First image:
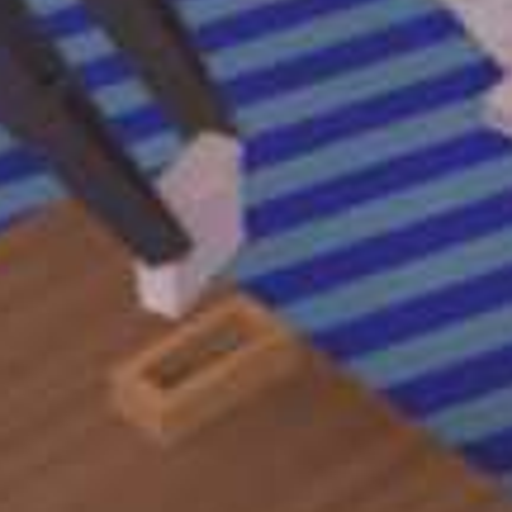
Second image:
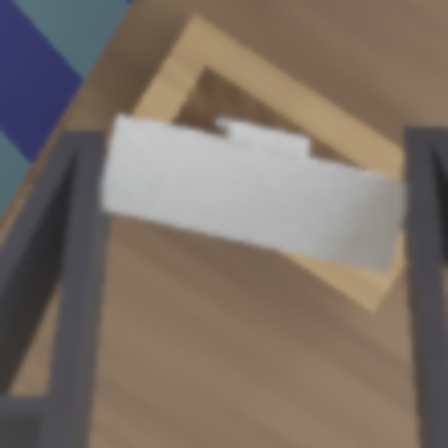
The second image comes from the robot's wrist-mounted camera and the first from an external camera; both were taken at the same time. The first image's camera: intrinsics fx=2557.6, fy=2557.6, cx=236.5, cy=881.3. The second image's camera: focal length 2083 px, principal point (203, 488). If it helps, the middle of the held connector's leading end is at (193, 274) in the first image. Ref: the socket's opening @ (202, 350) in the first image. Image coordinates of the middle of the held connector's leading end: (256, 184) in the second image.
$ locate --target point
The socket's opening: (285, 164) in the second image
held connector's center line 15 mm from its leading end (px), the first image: (185, 185)
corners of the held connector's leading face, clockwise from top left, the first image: (210, 231), (244, 242), (177, 319), (142, 307)
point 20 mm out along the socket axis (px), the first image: (191, 236)
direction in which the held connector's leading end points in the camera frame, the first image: [0.06, 0.60, 0.80]
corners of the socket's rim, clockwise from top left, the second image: (205, 64), (407, 196), (363, 263), (162, 133)
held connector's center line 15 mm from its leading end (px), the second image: (254, 195)
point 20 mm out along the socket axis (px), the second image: (285, 175)
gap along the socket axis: 11.6 mm
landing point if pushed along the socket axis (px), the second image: (258, 178)
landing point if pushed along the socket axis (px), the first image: (199, 340)
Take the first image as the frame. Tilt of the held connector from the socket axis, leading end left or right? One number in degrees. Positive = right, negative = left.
0.0
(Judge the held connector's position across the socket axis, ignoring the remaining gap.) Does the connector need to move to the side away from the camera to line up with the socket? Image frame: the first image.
No
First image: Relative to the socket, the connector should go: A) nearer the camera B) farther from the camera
A
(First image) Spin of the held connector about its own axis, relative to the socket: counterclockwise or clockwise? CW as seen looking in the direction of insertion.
counterclockwise
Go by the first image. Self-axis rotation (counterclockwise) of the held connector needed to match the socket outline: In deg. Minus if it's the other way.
-19.8
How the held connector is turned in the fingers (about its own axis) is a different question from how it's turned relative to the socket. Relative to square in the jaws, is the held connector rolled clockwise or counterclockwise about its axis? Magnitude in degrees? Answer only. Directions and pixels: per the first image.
clockwise, 13.6 degrees
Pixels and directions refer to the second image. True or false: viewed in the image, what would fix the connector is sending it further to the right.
True
